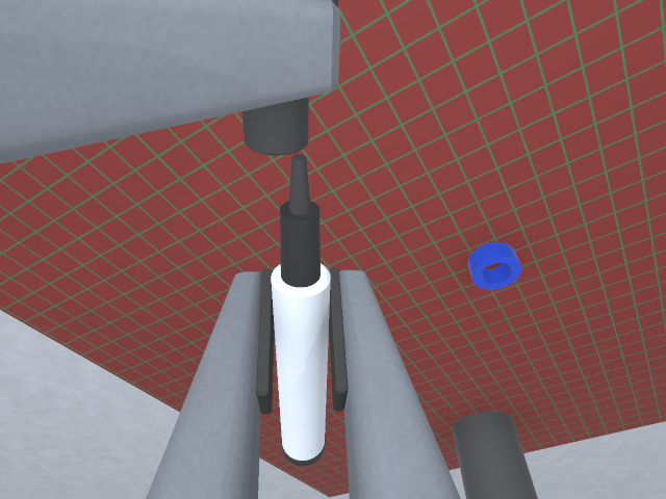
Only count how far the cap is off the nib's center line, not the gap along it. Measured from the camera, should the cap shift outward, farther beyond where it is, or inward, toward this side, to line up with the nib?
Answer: Inward
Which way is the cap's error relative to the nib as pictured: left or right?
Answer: Left
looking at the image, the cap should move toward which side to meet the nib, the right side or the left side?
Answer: the right side
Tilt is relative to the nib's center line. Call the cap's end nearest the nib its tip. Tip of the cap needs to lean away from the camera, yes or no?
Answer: Yes
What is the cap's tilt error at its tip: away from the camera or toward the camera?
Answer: The tip is off by 1.6° toward the camera.
